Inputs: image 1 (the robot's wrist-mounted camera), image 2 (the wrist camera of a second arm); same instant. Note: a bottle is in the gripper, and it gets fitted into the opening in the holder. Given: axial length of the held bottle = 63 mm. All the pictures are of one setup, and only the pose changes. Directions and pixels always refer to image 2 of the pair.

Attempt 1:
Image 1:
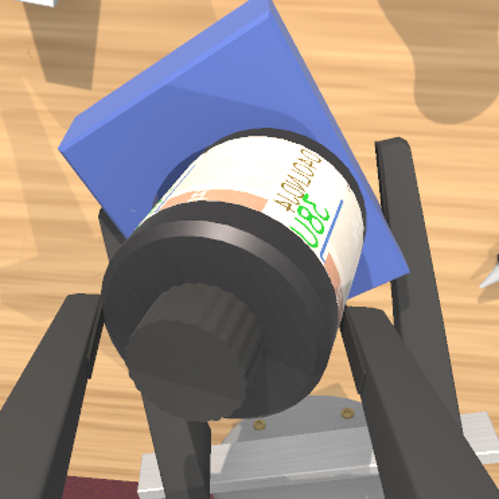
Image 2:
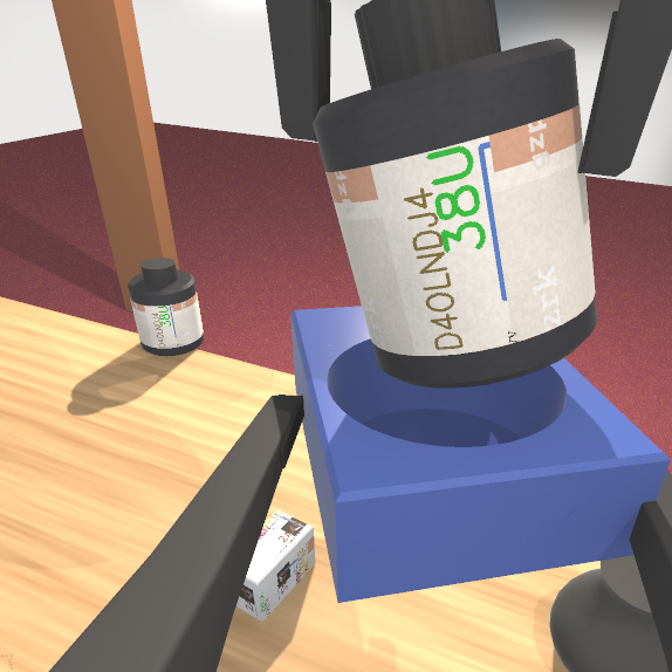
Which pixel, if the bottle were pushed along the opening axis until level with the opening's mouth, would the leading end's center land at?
(480, 368)

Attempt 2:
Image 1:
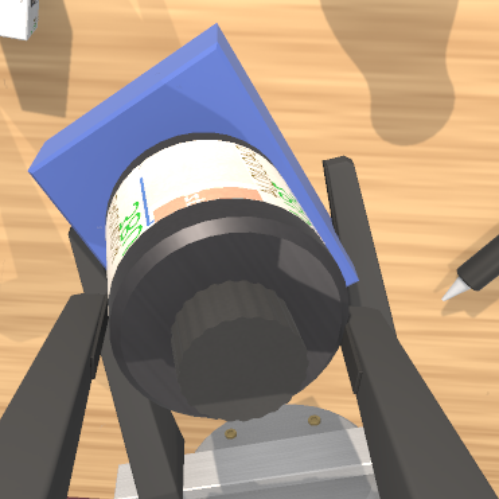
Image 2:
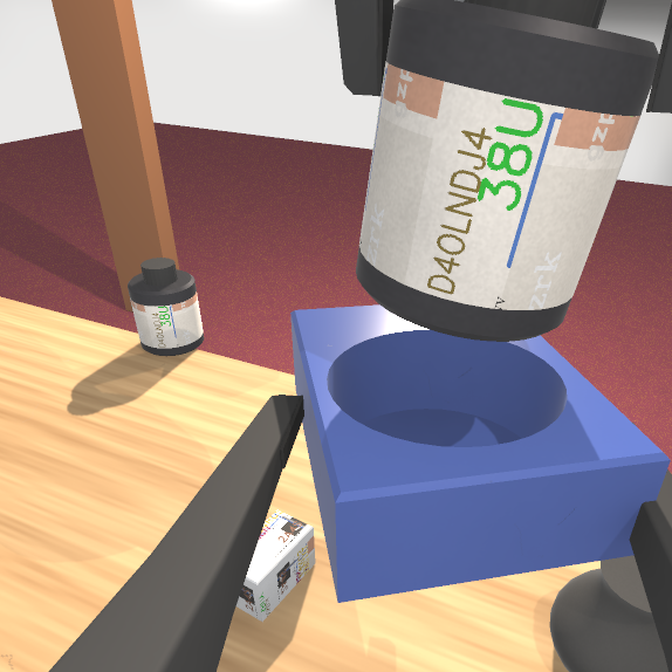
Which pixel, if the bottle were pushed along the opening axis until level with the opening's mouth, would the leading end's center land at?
(453, 350)

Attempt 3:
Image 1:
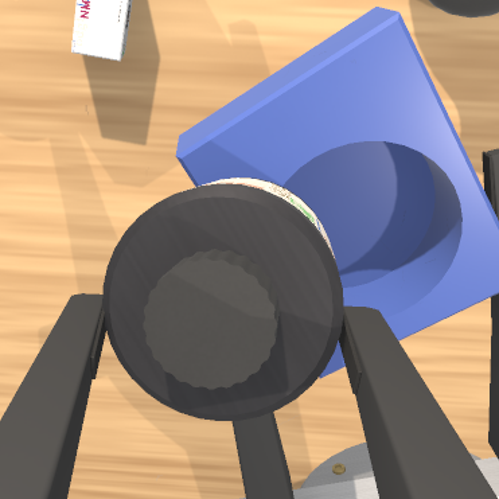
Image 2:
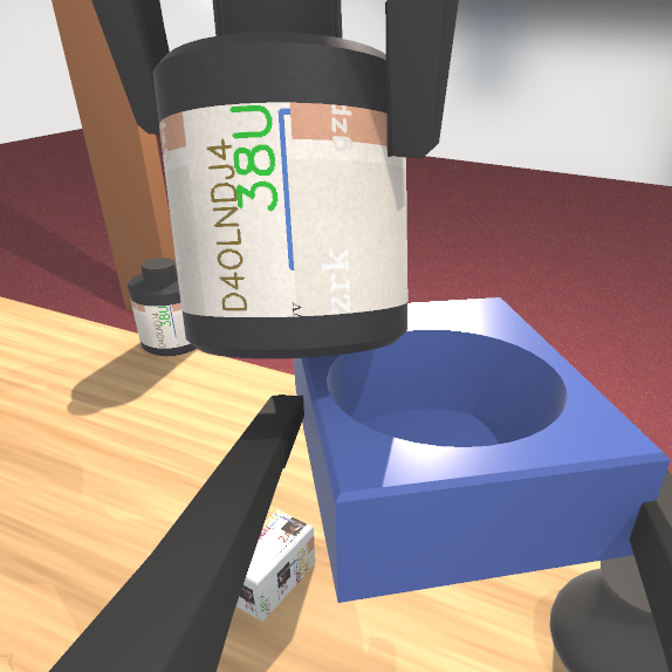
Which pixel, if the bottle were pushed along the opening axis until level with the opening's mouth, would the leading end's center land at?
(301, 364)

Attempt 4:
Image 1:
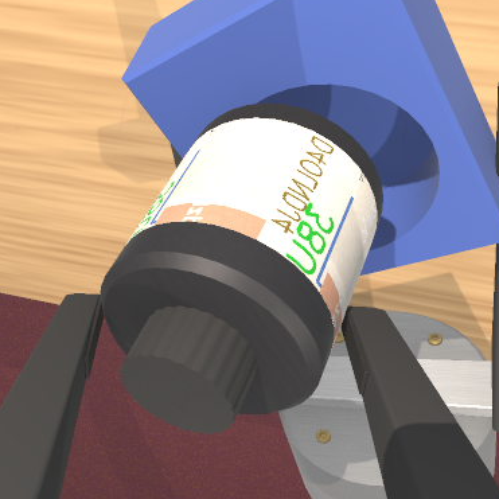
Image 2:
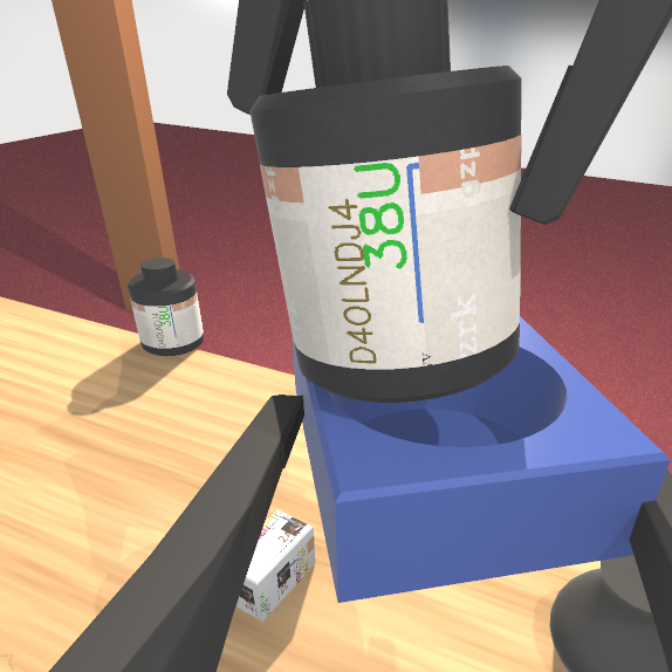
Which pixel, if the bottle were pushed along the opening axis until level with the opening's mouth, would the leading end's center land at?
(407, 371)

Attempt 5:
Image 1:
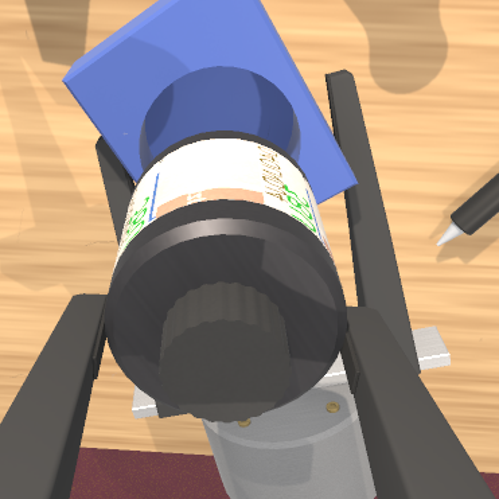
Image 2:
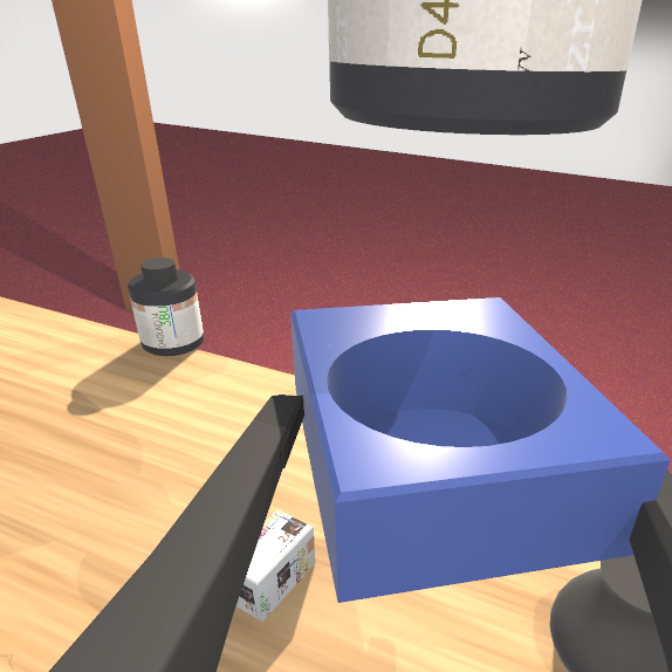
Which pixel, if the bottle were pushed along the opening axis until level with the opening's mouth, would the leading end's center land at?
(445, 378)

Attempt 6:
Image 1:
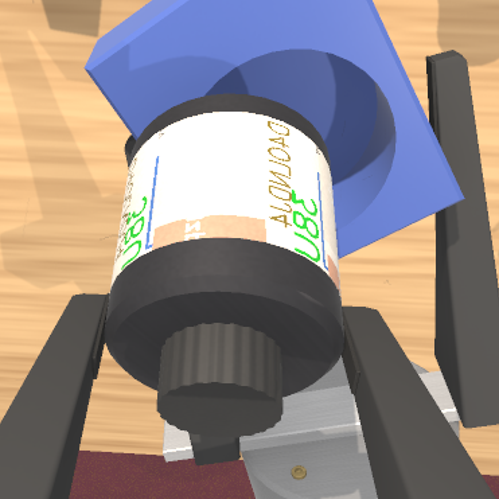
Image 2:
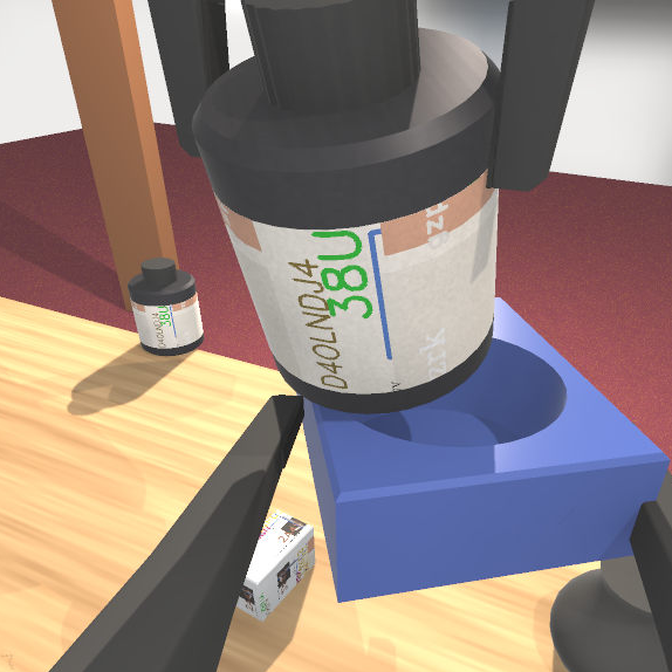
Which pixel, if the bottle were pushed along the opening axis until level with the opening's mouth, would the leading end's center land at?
(381, 366)
